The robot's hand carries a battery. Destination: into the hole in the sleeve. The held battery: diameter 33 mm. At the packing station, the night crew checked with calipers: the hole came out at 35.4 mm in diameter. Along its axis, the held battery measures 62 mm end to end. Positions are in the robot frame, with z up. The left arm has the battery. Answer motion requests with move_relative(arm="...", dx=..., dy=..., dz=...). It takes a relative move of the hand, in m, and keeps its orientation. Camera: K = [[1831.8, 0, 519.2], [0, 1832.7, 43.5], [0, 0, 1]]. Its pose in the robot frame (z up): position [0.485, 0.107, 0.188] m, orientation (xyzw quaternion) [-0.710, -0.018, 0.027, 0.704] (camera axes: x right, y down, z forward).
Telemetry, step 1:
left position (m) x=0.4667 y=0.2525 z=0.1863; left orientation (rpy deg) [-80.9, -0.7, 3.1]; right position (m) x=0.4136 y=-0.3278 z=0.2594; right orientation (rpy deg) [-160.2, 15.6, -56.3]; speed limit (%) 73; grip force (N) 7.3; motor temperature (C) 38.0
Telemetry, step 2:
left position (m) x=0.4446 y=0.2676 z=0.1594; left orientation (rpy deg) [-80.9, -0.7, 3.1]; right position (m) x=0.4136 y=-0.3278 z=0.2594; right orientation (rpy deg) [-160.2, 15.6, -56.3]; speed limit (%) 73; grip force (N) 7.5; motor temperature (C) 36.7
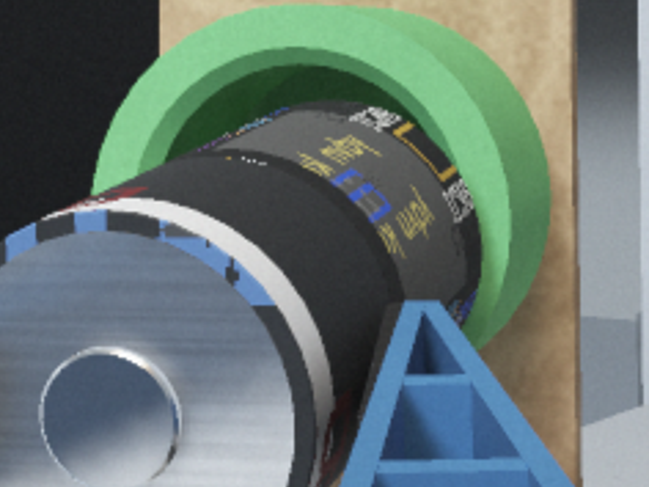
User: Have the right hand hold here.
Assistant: move_relative(arm="right", dx=0.0000, dy=0.0000, dz=0.0000)

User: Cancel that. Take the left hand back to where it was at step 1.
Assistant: move_relative(arm="left", dx=0.0221, dy=-0.0151, dz=0.0269)

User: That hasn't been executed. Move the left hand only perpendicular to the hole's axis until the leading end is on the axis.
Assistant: move_relative(arm="left", dx=-0.0055, dy=0.0006, dz=0.0025)
